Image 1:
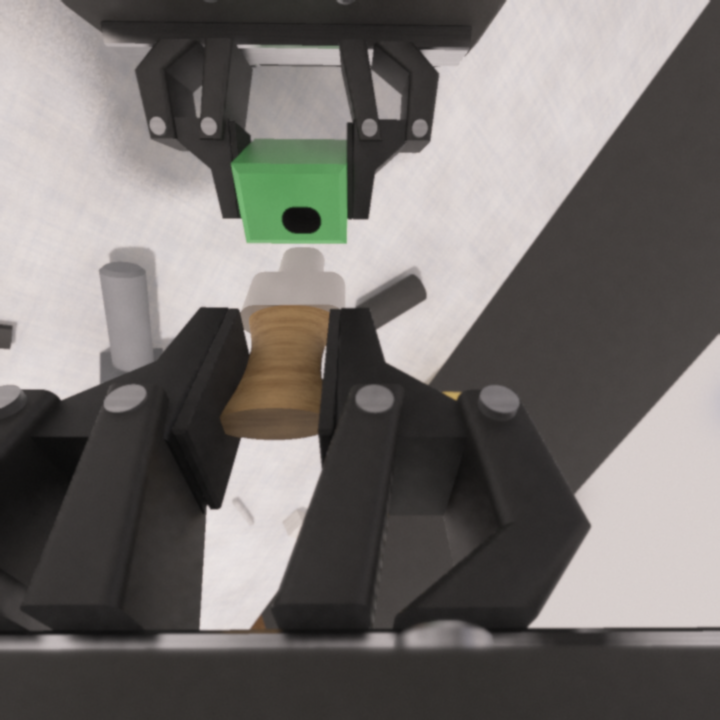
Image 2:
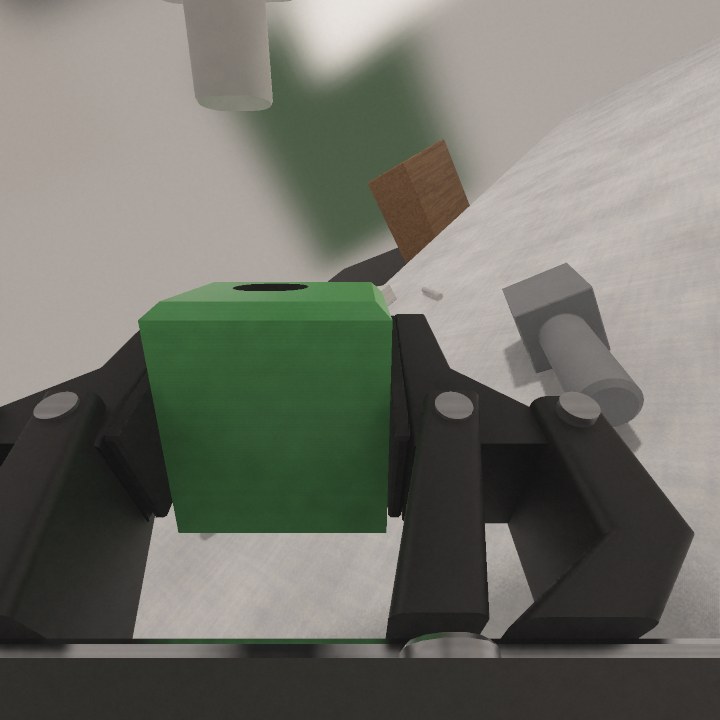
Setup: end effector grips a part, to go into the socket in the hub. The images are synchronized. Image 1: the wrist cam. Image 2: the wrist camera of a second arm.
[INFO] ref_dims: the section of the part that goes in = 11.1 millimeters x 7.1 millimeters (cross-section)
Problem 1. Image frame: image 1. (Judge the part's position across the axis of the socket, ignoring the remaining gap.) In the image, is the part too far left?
No
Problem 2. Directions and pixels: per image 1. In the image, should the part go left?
Yes
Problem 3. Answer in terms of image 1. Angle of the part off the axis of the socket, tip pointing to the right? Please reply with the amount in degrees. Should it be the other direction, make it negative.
-1.2
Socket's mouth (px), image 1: (301, 220)
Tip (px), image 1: (303, 259)
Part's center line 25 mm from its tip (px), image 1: (294, 313)
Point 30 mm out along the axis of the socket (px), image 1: (289, 264)
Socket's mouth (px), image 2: (271, 287)
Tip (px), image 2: (235, 103)
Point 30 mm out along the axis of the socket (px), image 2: (255, 77)
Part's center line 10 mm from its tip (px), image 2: (226, 20)
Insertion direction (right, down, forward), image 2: [0.00, 0.95, 0.32]
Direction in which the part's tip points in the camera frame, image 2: [0.02, 0.95, 0.31]
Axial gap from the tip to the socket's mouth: 0.0268 m
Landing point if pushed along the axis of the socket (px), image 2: (251, 286)
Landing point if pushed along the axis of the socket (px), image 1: (312, 221)
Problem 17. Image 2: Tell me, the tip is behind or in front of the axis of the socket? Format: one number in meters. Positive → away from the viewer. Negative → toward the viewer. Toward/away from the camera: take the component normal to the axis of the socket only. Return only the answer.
0.0010
